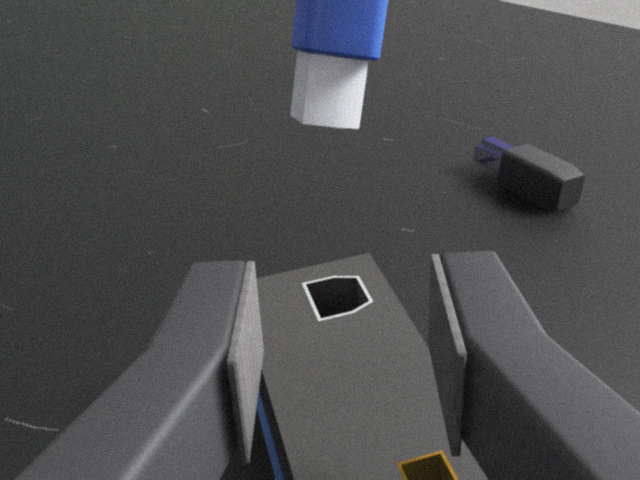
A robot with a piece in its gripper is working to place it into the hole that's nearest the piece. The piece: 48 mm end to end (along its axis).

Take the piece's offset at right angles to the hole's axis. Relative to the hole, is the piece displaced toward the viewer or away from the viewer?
Away from the viewer

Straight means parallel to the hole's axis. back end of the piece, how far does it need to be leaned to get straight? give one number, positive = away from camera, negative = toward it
-16°

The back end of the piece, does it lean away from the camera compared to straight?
Yes

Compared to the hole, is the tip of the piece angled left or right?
Left.

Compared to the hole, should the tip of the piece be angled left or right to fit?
Right.

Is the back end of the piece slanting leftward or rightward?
It slants rightward.

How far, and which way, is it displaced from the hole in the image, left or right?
0.6 mm right
